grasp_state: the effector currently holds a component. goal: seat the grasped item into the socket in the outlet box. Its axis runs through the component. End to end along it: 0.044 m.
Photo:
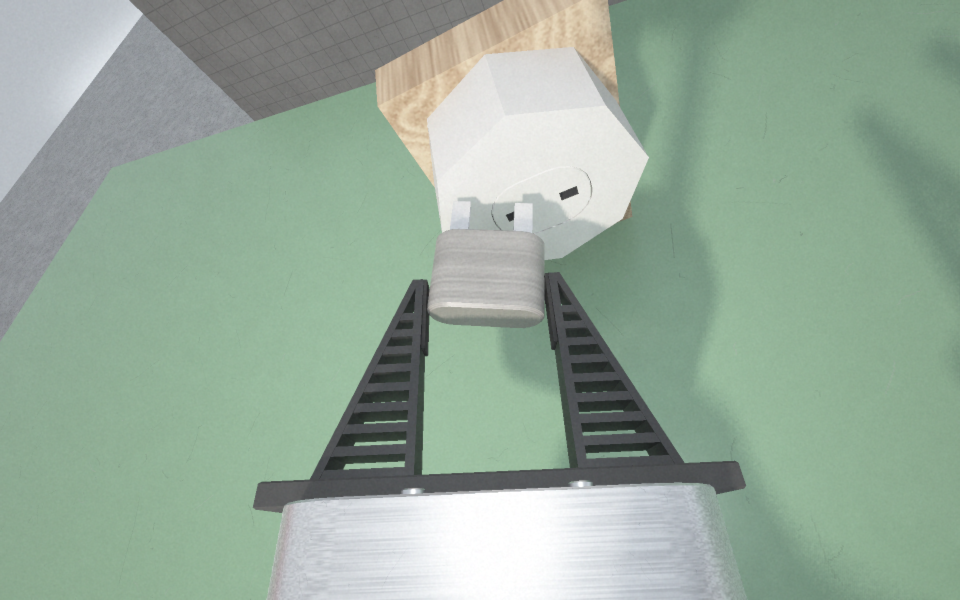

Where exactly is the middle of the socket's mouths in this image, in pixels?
(541, 204)

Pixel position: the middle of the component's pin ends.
(492, 204)

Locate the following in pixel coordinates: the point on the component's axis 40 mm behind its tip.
(485, 305)

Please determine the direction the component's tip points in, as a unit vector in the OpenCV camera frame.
[0.07, -0.90, 0.42]

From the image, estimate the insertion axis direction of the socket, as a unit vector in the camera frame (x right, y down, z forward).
[-0.17, -0.84, 0.52]

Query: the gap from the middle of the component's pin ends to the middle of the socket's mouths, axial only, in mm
6 mm

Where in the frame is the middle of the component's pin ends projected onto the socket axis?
(545, 215)

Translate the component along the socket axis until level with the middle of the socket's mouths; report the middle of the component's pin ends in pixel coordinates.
(489, 193)

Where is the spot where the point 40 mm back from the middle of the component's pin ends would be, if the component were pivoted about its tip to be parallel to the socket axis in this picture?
(516, 297)

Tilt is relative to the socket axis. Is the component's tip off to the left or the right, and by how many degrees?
The right, 15°

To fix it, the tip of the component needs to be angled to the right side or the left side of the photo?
It needs to be angled to the left side.

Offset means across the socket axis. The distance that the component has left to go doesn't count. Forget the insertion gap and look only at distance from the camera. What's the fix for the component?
Move it away from the camera.

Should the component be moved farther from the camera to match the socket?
Yes

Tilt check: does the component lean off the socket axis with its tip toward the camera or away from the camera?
toward

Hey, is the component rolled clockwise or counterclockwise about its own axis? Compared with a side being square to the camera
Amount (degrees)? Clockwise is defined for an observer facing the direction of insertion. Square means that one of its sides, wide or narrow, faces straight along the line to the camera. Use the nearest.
counterclockwise, 3°

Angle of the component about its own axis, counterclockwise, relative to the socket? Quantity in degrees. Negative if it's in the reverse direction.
-20

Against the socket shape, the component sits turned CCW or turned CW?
CW

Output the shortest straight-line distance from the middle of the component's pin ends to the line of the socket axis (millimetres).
23 mm
